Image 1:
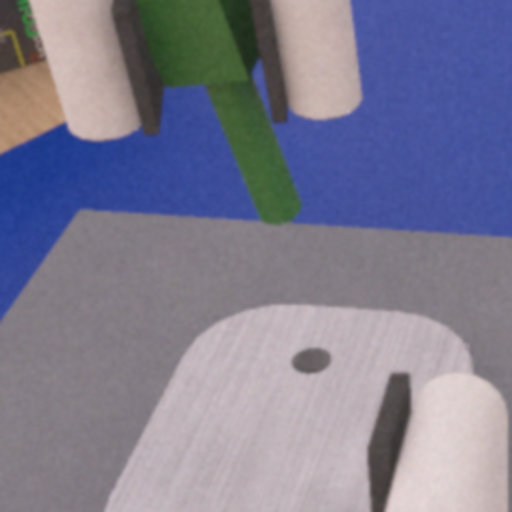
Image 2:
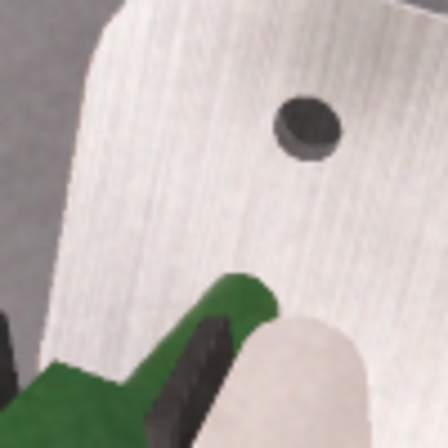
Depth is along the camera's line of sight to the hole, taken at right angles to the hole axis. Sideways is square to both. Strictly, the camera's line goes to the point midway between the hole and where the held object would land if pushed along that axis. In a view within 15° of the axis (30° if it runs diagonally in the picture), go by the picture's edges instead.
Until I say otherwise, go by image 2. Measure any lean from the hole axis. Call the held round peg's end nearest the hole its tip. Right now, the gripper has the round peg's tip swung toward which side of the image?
Right
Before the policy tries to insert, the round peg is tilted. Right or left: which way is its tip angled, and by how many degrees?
Right, 7 degrees
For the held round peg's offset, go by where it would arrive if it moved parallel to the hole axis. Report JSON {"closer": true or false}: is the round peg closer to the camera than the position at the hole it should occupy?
{"closer": false}
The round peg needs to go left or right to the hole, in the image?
Left
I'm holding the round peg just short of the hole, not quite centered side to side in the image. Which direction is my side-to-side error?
Rightward.
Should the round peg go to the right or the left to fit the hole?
It should go to the left.
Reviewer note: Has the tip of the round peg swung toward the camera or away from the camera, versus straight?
The tip has swung 6° toward the camera.
